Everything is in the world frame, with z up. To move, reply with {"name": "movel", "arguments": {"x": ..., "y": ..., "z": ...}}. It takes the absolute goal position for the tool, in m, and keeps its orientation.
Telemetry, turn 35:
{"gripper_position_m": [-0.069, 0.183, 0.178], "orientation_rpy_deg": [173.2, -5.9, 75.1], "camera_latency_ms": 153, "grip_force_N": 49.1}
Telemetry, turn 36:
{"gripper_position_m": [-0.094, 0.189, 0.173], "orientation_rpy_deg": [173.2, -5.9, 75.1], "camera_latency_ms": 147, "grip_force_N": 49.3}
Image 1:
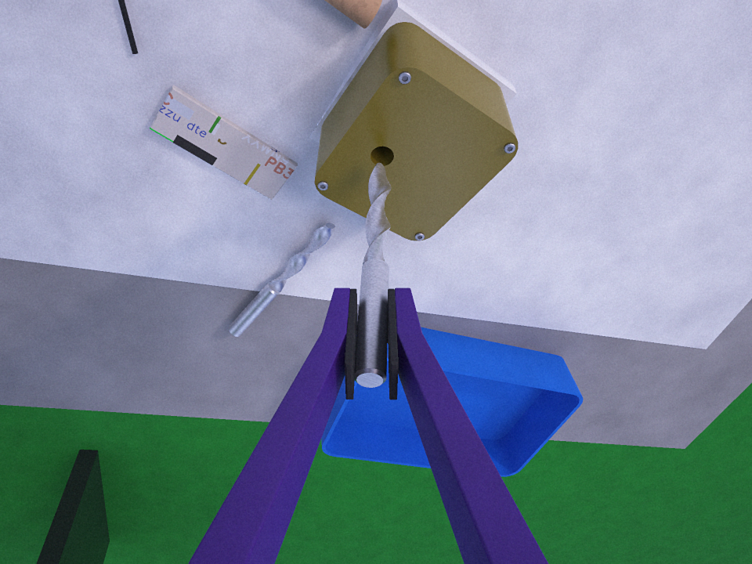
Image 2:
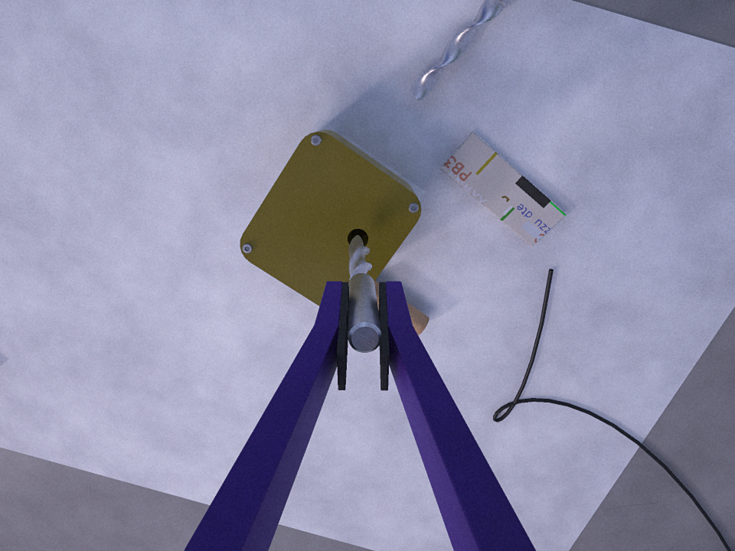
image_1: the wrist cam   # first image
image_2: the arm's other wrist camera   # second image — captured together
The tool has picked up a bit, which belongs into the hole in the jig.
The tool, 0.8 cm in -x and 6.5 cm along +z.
{"name": "movel", "arguments": {"x": -0.102, "y": 0.189, "z": 0.238}}

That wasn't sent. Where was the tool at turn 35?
[-0.069, 0.183, 0.178]
